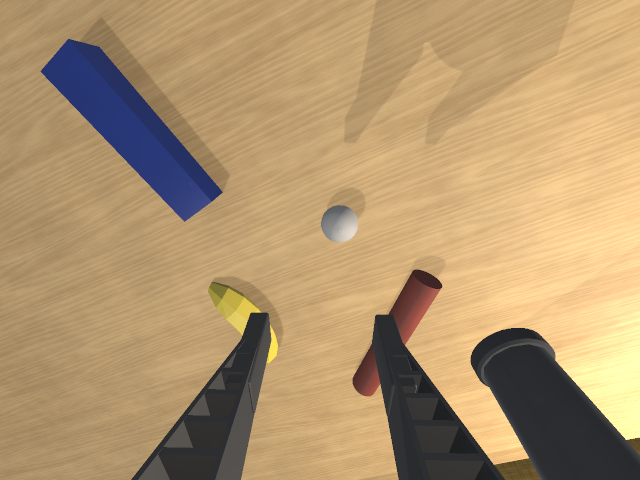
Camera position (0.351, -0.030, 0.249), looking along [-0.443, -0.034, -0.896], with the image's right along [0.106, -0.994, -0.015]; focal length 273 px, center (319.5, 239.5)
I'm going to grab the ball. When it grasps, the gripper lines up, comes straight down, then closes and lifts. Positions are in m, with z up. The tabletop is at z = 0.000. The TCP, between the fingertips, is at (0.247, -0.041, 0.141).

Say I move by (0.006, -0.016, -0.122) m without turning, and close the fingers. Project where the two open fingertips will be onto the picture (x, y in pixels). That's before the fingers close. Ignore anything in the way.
(311, 227) and (370, 227)

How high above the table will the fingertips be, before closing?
0.020 m

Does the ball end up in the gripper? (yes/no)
yes

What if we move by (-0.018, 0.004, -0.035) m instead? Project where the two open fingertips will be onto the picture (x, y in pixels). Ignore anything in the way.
(273, 308) and (354, 309)

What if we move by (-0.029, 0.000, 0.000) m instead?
(269, 364) and (363, 366)

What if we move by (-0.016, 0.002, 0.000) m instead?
(265, 348) and (364, 350)

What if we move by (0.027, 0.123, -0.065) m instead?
(107, 211) and (186, 212)
